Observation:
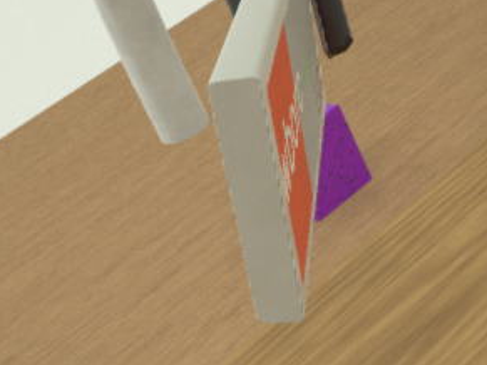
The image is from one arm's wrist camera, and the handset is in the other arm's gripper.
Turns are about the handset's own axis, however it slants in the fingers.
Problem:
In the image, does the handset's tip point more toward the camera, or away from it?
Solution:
toward
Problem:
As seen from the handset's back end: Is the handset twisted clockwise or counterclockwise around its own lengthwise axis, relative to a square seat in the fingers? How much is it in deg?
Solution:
counterclockwise, 16 degrees
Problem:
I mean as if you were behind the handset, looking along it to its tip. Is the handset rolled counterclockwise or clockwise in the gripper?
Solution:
counterclockwise
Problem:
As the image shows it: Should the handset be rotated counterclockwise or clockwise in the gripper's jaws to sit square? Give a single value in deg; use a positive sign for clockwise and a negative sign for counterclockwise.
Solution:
-16
